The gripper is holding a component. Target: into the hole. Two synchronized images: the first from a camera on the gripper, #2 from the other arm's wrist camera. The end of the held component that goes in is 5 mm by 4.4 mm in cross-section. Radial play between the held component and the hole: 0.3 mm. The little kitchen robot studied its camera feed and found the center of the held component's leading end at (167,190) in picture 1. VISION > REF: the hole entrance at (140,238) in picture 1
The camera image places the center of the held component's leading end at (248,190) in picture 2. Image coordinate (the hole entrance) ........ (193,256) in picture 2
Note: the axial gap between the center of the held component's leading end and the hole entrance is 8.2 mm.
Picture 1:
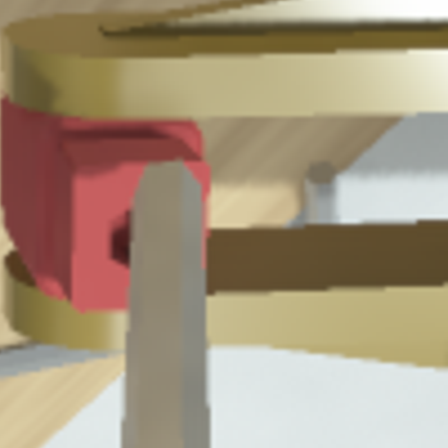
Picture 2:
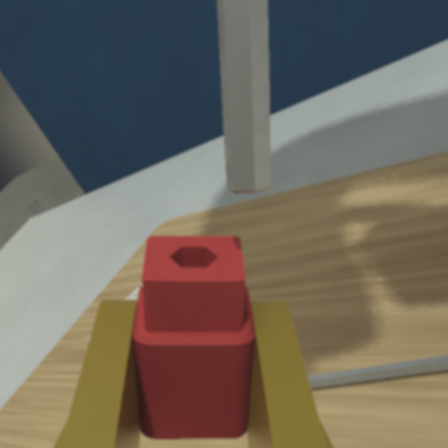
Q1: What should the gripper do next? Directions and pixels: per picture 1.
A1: Tilt the component's rear end 14° right and 4° toward the top of the picture, pivoting on its tip. Turn it 19° counterclockwise, as seen from its rear end. Move the component 0.6 cm toward the bottom of the picture. Then guide it straight in.
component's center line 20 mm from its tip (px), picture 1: (166,300)
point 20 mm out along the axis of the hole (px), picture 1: (208,325)
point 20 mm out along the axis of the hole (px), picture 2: (193,74)
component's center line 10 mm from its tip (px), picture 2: (245,90)
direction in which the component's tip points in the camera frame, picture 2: [0.07, 0.92, 0.38]
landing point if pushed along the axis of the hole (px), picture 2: (244,256)
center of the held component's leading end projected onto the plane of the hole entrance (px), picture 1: (141,160)

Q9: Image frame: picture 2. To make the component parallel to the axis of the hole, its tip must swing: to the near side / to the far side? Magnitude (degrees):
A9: 14° to the far side

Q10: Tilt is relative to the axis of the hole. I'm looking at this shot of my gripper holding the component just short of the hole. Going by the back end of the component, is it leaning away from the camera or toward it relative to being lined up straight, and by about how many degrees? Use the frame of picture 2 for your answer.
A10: Away from the camera, 14°
